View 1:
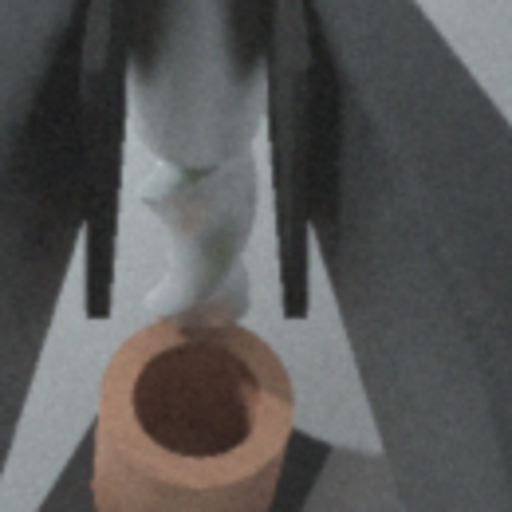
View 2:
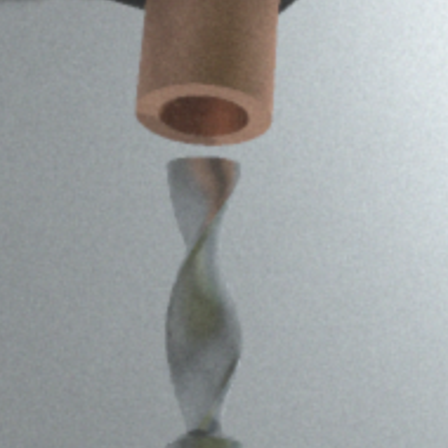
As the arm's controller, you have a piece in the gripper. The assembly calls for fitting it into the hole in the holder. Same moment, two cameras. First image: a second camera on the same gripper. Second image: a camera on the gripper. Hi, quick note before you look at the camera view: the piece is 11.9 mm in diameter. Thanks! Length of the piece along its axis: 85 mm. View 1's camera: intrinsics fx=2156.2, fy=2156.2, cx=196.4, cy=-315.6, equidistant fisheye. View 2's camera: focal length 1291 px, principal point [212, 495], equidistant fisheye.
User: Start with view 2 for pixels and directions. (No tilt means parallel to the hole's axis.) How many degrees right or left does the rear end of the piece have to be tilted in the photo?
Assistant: 4° left.
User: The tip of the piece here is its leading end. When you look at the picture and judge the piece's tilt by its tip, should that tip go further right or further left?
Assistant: The tip should go further right.
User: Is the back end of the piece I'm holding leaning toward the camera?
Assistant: Yes.
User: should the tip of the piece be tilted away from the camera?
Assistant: no
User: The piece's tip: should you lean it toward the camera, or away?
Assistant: toward
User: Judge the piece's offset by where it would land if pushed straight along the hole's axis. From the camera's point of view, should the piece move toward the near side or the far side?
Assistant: Toward the near side.
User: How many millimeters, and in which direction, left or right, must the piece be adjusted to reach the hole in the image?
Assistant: 1 mm, left
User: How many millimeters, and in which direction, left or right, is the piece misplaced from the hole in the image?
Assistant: 1 mm, right
